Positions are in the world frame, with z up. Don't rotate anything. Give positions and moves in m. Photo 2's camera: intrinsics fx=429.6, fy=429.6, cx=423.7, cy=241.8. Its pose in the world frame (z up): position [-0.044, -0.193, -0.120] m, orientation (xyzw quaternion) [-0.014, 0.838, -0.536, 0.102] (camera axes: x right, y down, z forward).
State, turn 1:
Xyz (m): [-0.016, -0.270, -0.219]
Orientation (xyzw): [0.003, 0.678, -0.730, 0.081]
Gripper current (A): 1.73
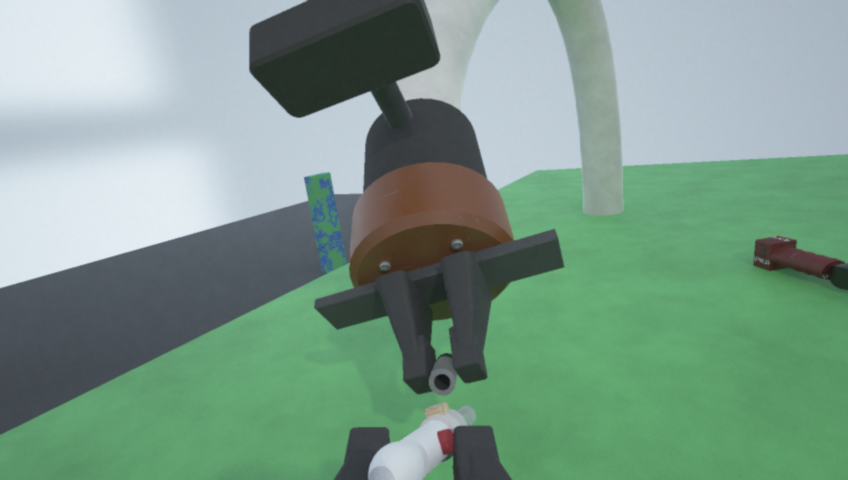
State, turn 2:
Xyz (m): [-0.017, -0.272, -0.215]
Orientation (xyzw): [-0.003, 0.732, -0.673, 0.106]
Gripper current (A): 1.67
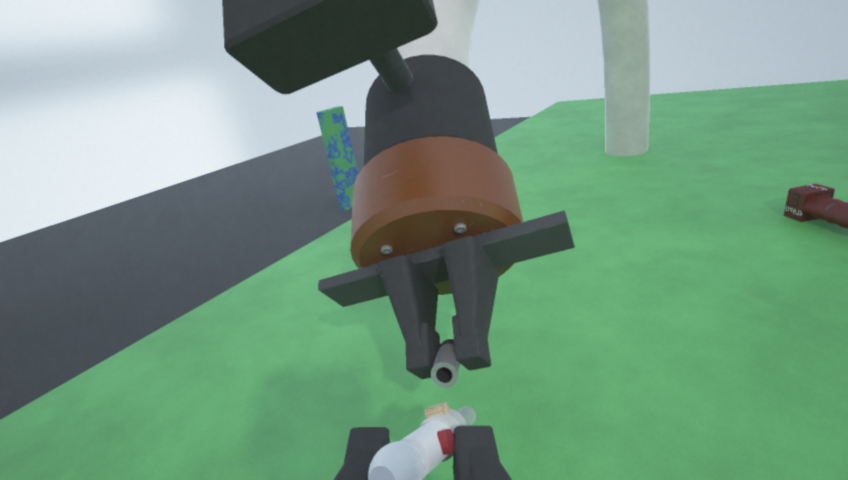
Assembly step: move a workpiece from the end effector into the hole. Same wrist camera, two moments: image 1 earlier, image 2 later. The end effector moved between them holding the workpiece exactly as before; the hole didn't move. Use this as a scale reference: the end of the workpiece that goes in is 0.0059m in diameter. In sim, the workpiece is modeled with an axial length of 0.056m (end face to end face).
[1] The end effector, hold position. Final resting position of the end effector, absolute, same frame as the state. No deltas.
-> [-0.017, -0.272, -0.215]
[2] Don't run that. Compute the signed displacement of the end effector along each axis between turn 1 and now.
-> [-0.001, -0.002, 0.004]
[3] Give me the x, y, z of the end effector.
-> [-0.017, -0.272, -0.215]
